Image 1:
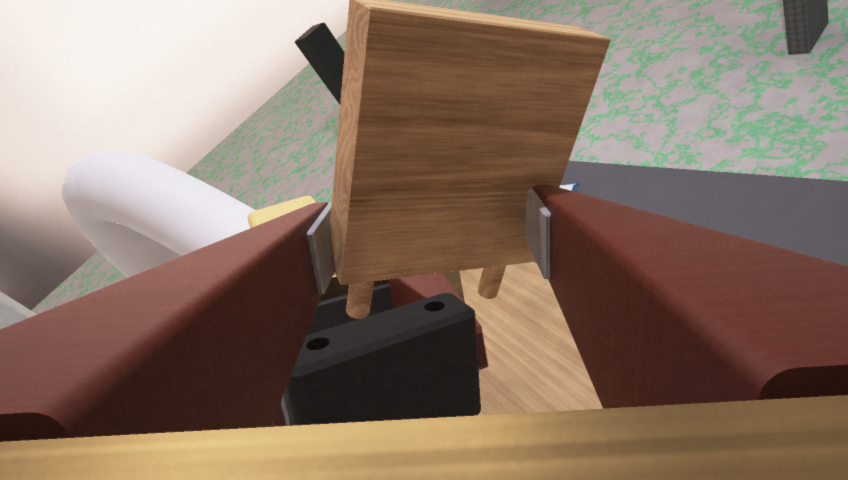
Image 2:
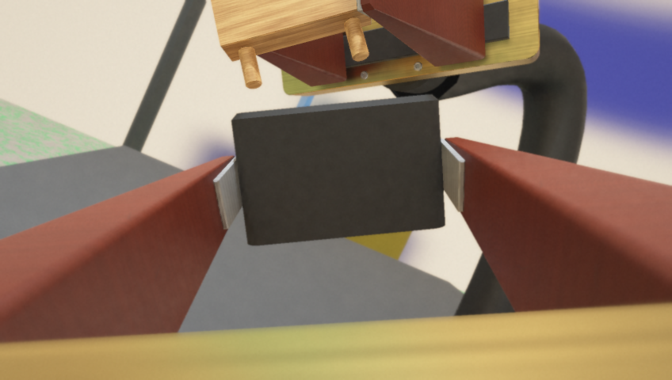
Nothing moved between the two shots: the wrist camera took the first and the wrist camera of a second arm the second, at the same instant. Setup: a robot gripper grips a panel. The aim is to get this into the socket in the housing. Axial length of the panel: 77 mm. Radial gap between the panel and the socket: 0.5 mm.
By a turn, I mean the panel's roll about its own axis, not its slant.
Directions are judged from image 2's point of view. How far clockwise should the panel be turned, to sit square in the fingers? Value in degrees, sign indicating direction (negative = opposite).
-24
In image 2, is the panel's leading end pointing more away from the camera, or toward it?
Toward
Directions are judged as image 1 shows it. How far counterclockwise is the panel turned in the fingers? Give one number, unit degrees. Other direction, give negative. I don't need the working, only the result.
24
